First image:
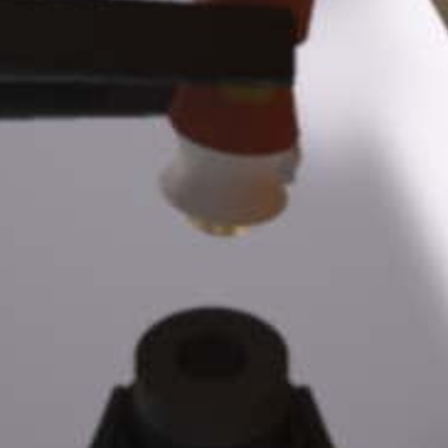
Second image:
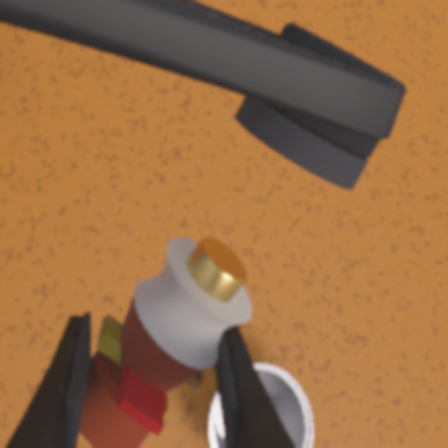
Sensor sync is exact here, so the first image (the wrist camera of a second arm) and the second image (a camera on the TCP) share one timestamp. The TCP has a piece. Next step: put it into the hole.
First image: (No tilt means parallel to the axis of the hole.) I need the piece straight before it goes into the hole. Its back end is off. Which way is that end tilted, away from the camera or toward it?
Toward the camera.
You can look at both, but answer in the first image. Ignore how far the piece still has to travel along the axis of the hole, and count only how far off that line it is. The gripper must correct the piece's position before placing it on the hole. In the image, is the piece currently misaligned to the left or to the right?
To the right
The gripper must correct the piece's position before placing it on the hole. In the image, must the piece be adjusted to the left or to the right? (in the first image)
To the left
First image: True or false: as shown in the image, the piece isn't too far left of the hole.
True
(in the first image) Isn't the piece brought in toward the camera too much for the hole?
Yes
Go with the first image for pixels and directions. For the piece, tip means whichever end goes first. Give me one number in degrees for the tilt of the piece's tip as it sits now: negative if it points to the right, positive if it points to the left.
+8.0°
